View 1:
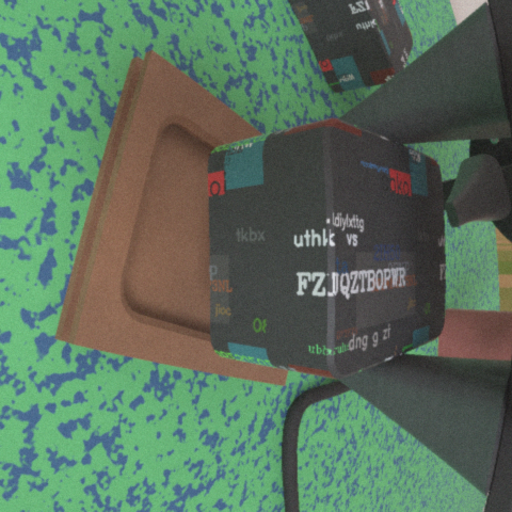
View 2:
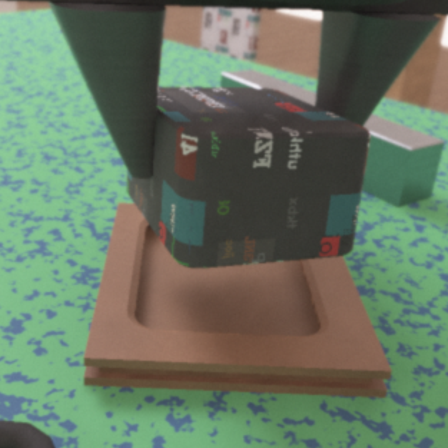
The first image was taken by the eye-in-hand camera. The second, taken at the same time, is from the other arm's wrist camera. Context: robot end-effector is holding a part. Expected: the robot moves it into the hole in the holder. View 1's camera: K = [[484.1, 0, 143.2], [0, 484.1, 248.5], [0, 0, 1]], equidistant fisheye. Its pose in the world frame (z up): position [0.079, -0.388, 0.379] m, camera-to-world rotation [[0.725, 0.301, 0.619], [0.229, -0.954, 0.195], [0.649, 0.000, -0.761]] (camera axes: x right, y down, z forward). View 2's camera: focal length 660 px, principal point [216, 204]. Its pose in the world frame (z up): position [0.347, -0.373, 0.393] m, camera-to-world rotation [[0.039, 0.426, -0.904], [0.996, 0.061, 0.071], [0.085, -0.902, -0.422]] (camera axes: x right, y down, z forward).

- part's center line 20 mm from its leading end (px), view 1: [357, 249]
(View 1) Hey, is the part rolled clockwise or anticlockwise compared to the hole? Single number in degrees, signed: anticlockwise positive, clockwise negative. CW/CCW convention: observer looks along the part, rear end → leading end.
18
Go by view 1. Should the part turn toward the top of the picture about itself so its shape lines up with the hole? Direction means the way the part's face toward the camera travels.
yes
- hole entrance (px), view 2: [224, 267]
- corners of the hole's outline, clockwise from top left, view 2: [146, 216], [291, 225], [325, 333], [132, 324]
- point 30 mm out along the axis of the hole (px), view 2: [234, 174]
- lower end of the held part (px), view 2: [230, 219]
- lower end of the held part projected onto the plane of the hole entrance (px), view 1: [236, 250]
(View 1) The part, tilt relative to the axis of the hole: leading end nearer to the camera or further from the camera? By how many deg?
6 degrees further
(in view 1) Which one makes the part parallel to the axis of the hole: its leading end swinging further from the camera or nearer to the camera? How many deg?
6 degrees nearer
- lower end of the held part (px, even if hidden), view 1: [291, 251]
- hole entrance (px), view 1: [226, 245]
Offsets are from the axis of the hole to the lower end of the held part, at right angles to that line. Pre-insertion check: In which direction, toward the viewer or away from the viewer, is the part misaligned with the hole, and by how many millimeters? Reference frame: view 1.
Away from the viewer, 4.3 mm
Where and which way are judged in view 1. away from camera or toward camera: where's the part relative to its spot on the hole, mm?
away from camera, 4.3 mm
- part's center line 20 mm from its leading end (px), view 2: [236, 150]
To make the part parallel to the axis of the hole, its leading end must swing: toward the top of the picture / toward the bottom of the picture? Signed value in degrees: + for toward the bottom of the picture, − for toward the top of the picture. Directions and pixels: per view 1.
-1
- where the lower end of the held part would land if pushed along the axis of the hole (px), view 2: [224, 275]
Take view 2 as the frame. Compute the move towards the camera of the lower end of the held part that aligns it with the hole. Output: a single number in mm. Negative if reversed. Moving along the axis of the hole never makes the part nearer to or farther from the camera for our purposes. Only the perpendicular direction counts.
-4.6
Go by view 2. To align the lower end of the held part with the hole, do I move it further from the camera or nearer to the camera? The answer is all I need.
further
